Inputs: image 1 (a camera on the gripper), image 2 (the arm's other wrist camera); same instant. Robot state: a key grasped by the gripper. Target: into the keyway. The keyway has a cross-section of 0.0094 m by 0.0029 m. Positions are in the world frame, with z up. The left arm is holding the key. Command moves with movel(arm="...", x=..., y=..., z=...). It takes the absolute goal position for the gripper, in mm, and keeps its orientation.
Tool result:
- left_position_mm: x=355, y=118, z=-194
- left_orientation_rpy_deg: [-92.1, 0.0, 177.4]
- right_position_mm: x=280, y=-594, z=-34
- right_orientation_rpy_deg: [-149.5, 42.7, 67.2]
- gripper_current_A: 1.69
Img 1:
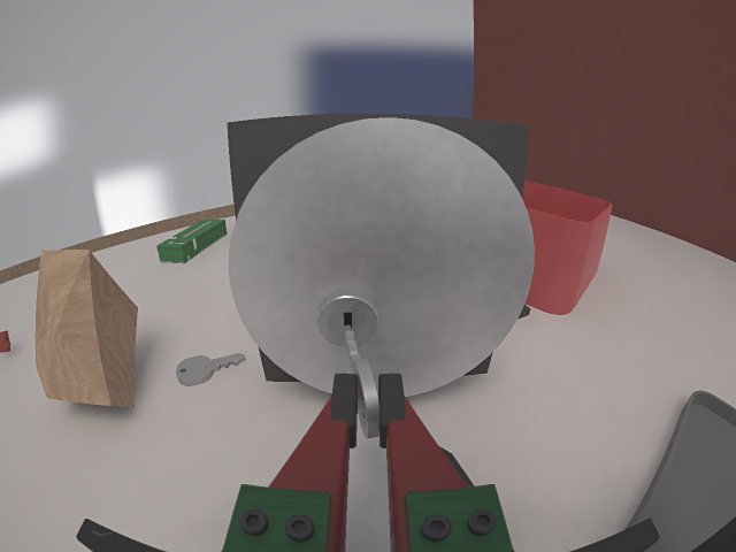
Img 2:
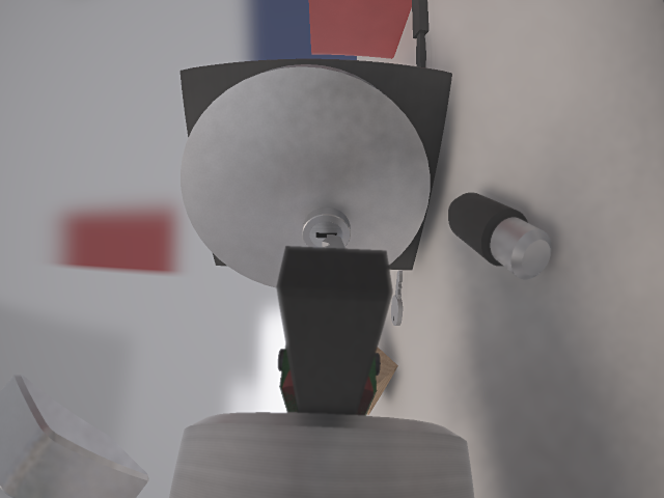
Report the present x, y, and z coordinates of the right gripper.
x=280, y=-594, z=-34
